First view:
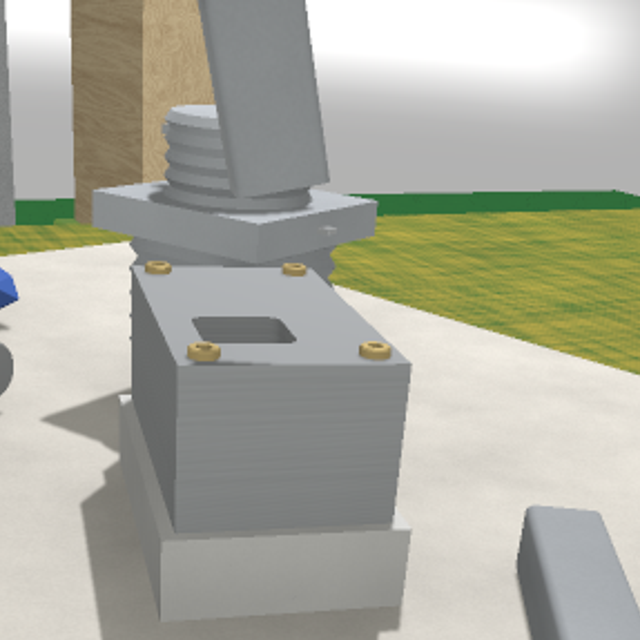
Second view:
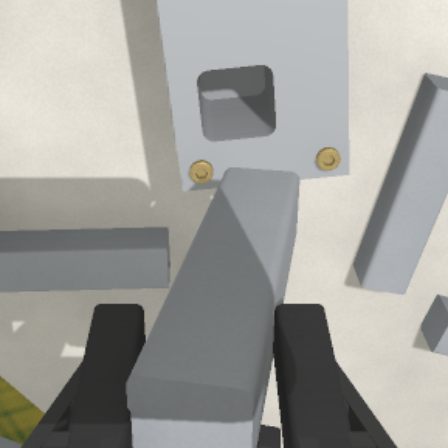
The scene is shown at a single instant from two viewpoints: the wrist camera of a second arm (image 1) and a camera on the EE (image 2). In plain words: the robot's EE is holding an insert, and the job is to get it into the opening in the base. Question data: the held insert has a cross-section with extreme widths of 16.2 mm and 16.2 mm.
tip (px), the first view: [278, 185]
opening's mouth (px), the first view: [243, 329]
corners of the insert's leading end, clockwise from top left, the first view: [229, 188], [316, 173], [331, 182], [237, 199]
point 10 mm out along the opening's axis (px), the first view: [245, 278]
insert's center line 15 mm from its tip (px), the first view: [264, 94]
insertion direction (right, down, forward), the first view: [-0.07, 0.89, 0.44]
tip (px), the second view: [260, 204]
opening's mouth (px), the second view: [237, 104]
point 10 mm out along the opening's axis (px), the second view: [239, 119]
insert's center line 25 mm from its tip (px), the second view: [243, 258]
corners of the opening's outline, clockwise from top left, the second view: [195, 71], [272, 63], [276, 135], [203, 142]
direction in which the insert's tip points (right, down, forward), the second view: [0.19, -0.42, 0.89]
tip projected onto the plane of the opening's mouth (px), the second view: [251, 149]
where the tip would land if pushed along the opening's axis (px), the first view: [269, 348]
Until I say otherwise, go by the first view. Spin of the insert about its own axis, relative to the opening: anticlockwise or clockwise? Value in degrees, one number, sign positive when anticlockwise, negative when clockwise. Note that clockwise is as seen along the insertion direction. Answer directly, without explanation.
-6
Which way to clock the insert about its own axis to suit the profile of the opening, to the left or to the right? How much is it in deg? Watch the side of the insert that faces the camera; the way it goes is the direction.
right, 6°
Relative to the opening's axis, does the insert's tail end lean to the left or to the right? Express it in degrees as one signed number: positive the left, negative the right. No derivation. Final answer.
13
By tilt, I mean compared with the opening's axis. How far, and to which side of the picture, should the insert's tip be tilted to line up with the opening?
13° to the left
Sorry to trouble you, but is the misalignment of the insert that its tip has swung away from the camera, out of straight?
No
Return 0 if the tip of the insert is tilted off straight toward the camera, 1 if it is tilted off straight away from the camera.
0
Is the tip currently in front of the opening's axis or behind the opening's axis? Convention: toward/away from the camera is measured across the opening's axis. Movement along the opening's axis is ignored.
in front
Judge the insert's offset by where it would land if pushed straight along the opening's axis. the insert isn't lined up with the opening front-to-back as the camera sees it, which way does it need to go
back, away from the camera
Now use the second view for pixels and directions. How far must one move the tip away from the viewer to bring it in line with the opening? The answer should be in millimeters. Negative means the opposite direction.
-12.7
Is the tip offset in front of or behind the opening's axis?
behind
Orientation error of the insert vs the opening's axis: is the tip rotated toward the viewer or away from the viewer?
away
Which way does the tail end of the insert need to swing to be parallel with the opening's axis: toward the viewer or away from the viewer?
away
